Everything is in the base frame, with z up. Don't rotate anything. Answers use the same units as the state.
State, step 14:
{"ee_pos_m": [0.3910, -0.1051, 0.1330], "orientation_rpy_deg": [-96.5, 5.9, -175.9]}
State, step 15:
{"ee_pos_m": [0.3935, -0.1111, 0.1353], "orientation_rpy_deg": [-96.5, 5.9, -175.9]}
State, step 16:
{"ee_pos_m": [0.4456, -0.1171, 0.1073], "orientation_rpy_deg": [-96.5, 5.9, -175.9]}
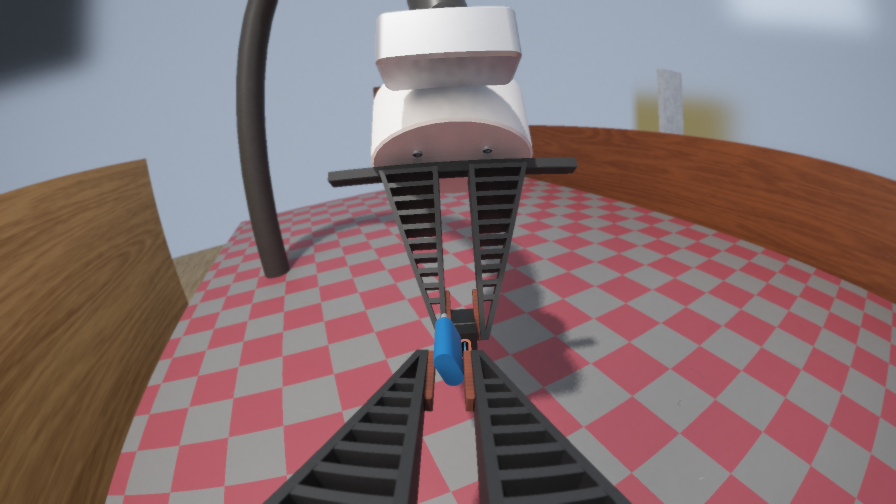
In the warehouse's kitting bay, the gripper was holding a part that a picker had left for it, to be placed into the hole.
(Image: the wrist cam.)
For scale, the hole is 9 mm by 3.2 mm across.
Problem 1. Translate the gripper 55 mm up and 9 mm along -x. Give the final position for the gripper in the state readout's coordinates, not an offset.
[0.4366, -0.1171, 0.1623]

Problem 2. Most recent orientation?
[-96.5, 5.9, -175.9]
